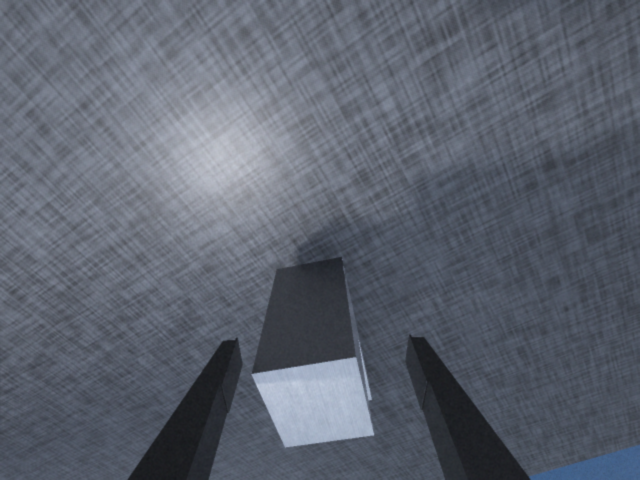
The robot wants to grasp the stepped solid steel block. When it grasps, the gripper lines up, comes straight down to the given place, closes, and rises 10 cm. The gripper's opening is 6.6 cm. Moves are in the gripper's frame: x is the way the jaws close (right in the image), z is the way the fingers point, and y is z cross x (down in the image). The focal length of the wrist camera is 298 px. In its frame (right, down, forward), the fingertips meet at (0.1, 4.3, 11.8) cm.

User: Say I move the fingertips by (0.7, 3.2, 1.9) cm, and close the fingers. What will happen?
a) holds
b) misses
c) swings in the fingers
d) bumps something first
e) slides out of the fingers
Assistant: a

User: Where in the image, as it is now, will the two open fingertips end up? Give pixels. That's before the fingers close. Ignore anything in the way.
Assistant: (273, 368) and (404, 365)

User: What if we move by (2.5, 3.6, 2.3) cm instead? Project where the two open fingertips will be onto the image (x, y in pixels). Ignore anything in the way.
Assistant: (308, 367) and (436, 365)

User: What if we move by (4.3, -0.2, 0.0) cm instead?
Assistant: (348, 345) and (517, 342)
